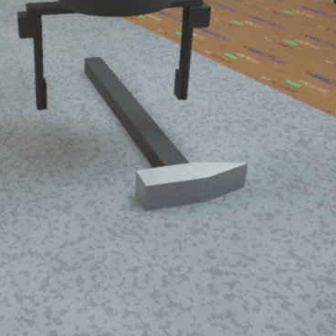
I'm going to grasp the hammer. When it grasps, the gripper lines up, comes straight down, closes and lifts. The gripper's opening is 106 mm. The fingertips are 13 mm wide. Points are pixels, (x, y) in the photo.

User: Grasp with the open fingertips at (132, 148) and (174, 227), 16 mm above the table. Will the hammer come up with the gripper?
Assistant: Yes.
